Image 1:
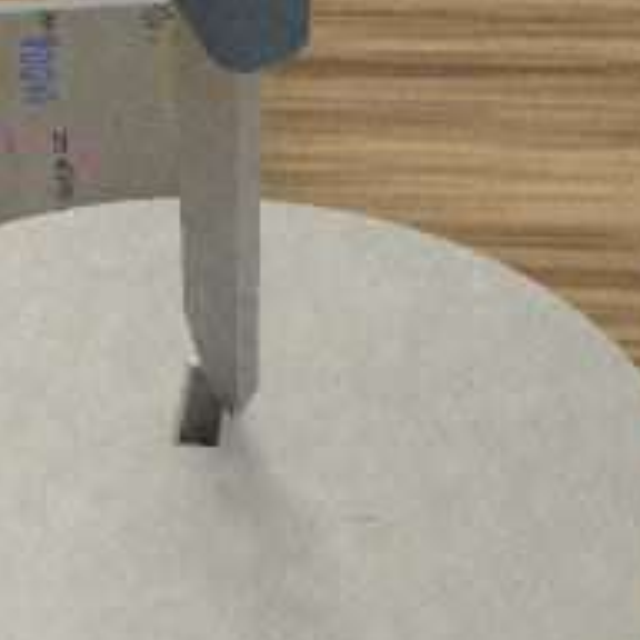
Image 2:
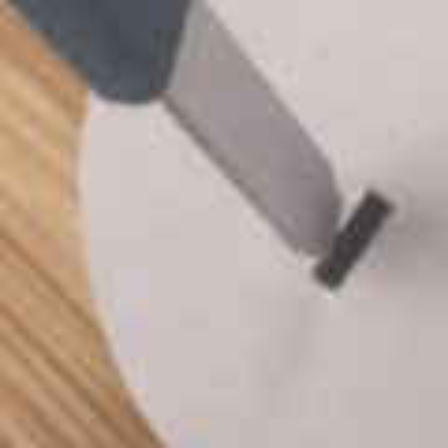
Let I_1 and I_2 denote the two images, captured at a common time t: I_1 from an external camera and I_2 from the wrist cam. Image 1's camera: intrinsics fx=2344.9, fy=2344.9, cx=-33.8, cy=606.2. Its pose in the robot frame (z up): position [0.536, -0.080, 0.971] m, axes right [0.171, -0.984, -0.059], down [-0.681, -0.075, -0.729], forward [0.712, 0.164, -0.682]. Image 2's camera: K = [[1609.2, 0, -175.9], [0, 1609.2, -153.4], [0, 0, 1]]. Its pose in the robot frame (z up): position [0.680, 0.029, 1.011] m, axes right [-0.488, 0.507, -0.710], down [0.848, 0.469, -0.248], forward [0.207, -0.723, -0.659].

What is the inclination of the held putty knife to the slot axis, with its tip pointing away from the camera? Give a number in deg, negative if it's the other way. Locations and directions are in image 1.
19

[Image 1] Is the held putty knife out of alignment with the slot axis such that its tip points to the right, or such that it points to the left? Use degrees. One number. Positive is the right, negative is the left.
1

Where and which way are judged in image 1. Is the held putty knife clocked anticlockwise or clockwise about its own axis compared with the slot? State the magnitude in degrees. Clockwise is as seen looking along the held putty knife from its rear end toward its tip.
Anticlockwise, 32°

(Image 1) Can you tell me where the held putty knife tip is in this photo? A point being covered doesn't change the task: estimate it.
(220, 391)

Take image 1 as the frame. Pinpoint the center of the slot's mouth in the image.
(204, 400)

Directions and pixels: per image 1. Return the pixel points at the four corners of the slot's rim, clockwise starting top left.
(191, 359), (229, 362), (217, 443), (178, 440)

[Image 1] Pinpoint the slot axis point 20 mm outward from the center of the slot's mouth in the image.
(206, 242)

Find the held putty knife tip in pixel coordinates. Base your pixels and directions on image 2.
(332, 232)

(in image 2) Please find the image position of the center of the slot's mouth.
(348, 240)

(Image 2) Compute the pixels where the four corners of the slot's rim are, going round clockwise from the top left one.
(366, 187), (391, 207), (330, 294), (307, 273)

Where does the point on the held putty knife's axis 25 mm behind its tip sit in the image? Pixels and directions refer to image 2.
(269, 155)

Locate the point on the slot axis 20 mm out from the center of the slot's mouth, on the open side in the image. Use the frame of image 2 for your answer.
(265, 226)

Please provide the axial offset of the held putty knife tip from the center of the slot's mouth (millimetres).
1.3 mm

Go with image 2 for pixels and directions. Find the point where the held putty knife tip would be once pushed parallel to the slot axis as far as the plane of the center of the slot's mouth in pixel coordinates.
(337, 233)

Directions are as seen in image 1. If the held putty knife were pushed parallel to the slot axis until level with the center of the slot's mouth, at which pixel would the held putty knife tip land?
(220, 400)
